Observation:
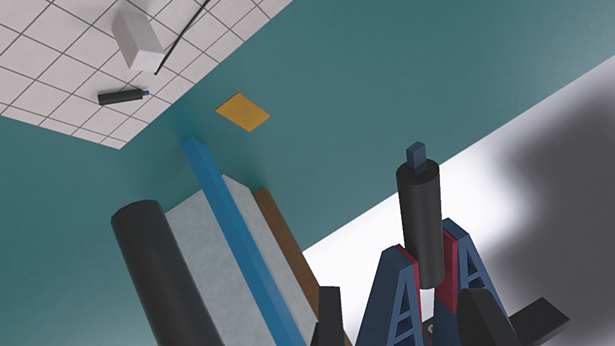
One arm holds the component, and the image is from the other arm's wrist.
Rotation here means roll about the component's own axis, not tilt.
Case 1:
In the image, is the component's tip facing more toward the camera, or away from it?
Toward
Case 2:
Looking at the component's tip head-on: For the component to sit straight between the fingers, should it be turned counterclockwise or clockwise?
Clockwise
